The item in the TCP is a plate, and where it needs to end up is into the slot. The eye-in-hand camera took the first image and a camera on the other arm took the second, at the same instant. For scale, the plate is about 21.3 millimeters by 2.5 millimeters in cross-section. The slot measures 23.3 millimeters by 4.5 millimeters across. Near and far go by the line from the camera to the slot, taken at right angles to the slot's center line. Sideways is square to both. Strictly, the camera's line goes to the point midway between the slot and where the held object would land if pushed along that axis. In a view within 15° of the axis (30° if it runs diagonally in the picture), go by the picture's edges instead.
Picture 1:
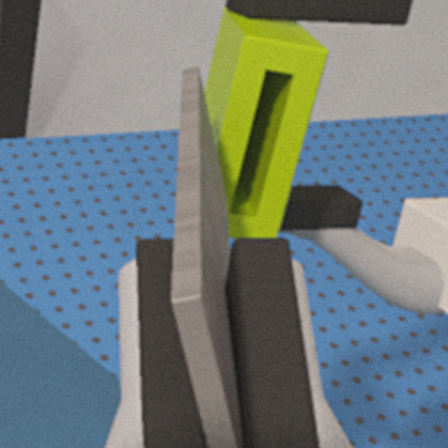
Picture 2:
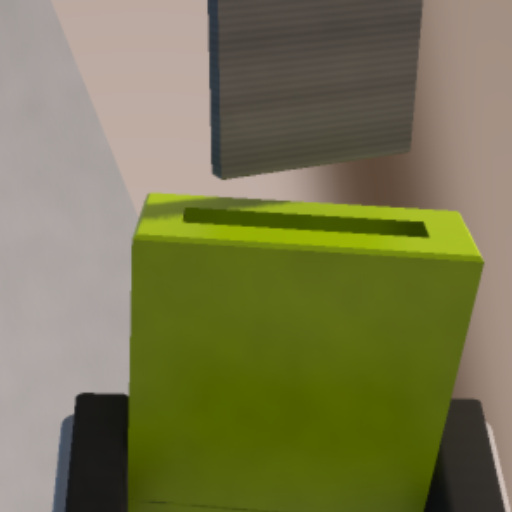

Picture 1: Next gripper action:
Swing the plate's tail end 5° right and 3° to the near side, pivoting on its tip. Roll it 25° clockwise, as seen from its tail end. Shift the plate 7 mm right and 6 mm to the far side. Then guide it straight in.
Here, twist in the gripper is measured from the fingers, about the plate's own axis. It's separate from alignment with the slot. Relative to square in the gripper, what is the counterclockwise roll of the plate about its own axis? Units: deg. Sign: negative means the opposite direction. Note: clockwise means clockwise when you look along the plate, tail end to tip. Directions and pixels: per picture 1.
+14
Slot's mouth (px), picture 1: (260,146)
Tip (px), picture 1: (204,135)
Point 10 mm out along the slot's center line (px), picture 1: (269,163)
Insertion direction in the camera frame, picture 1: [0.05, -0.43, 0.90]
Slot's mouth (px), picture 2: (304,222)
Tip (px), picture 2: (312,163)
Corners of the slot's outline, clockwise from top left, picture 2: (185,207), (423,221), (430,237), (181,222)
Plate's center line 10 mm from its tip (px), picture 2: (316,57)
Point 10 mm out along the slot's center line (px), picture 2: (317,113)
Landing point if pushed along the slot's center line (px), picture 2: (309,192)
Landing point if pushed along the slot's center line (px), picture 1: (203,130)
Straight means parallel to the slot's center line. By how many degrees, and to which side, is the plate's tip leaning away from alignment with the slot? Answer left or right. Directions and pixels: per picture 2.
6 degrees, right
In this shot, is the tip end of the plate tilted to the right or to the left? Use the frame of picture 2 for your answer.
It's tilted to the right.
